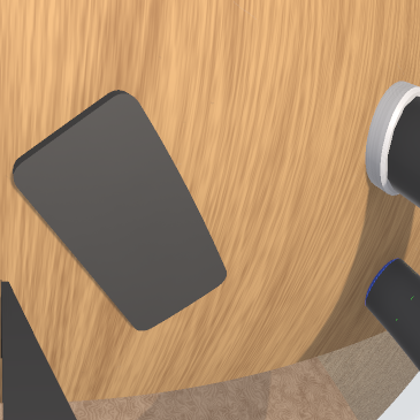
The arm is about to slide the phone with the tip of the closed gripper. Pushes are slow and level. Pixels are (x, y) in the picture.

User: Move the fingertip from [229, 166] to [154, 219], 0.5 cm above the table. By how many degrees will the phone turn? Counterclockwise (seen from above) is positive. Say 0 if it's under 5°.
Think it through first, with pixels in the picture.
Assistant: In the picture, it goes mostly left.
The center of mass is at [137, 231].
The push's line passes through the center of mass.
Pushing left, through the center of mass, slides it with almost no turn.
Answer: 0
